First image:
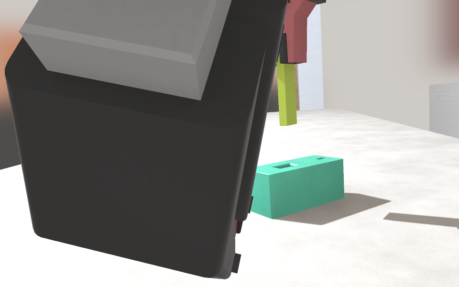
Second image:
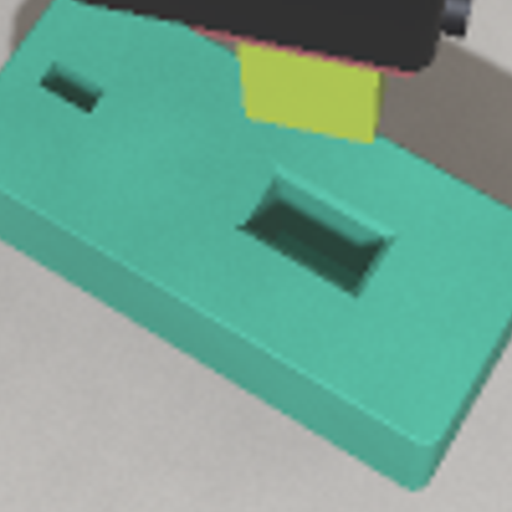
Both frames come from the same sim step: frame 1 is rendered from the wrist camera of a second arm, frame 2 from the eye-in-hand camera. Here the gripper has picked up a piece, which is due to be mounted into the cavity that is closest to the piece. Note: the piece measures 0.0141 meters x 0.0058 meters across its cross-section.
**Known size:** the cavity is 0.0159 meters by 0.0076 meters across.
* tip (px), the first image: (288, 124)
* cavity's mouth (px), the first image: (285, 165)
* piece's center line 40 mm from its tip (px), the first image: (285, 67)
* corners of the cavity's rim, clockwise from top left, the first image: (273, 166), (289, 163), (297, 164), (280, 168)
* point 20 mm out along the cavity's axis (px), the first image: (283, 138)
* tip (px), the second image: (315, 107)
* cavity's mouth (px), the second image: (315, 229)
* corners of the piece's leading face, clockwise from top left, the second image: (258, 70), (384, 96), (373, 145), (245, 118)
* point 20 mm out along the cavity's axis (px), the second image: (314, 172)
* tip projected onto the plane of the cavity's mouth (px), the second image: (316, 198)
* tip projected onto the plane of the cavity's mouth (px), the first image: (290, 166)
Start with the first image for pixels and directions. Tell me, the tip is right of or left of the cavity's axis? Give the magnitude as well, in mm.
right, 3.7 mm
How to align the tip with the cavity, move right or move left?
left
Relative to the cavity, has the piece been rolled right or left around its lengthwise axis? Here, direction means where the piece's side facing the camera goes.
right
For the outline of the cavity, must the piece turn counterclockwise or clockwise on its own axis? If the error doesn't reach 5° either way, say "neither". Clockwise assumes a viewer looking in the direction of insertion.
clockwise
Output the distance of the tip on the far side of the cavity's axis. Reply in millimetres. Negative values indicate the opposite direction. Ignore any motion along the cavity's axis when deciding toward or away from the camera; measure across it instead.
-1.4
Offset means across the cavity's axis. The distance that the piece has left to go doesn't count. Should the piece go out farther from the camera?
Yes
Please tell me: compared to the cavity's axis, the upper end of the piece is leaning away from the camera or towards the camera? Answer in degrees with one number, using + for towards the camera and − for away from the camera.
0
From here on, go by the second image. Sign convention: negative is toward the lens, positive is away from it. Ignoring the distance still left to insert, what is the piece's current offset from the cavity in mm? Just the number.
4.0
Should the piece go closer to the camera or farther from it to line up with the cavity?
Closer
